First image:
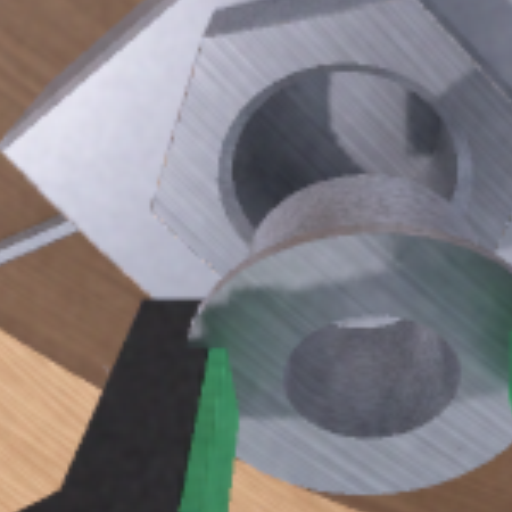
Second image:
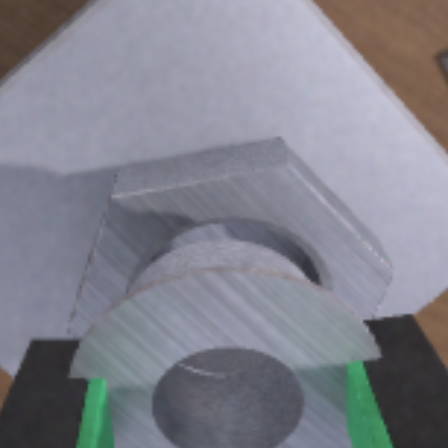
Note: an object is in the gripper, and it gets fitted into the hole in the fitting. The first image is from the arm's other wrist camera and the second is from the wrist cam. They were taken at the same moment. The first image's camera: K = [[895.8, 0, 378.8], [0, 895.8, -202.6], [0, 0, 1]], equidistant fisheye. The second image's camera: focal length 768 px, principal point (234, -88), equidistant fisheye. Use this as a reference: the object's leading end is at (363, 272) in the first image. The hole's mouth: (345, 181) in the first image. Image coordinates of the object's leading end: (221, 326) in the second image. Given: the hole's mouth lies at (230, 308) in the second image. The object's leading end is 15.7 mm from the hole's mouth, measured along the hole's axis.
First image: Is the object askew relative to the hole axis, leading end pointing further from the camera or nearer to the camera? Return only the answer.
nearer
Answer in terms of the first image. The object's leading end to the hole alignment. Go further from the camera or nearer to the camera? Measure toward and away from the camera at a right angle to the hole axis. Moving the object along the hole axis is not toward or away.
nearer
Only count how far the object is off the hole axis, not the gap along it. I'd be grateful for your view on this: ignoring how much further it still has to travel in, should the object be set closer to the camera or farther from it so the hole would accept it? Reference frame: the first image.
closer
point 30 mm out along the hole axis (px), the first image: (350, 291)
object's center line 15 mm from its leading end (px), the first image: (369, 341)
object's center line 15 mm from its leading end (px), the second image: (225, 377)
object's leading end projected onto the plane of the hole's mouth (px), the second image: (218, 279)
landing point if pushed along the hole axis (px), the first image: (359, 218)
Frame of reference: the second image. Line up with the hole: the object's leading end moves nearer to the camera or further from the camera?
further
